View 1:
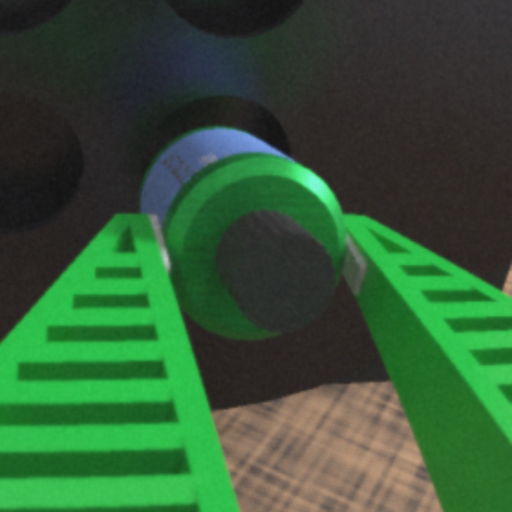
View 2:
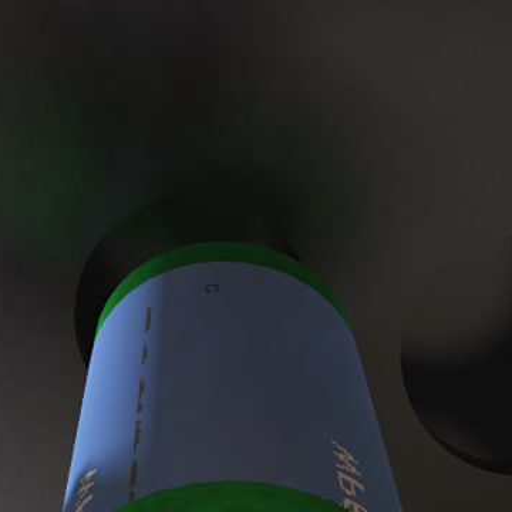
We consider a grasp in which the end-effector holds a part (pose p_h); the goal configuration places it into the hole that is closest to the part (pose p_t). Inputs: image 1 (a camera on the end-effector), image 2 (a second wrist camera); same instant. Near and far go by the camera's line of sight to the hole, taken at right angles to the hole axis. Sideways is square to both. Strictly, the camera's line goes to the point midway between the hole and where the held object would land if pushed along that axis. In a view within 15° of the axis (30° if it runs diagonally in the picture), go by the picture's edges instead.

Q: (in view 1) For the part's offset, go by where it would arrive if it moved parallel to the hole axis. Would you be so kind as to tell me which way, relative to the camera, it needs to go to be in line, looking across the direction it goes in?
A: Toward the camera

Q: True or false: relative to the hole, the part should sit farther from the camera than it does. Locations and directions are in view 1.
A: False

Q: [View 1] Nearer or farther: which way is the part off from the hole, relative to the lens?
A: Farther

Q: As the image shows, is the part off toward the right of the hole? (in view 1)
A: No

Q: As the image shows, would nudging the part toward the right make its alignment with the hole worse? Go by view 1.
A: No

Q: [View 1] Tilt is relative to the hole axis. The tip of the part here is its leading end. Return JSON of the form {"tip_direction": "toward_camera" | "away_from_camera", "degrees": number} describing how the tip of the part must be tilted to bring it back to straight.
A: {"tip_direction": "toward_camera", "degrees": 13.3}

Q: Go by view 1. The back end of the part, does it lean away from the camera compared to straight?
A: No

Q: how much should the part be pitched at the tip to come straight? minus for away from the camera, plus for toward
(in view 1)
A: +13.3°

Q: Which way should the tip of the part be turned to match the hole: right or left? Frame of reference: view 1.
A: Right

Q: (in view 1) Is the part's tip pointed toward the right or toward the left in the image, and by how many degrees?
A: Toward the left, 6.6°
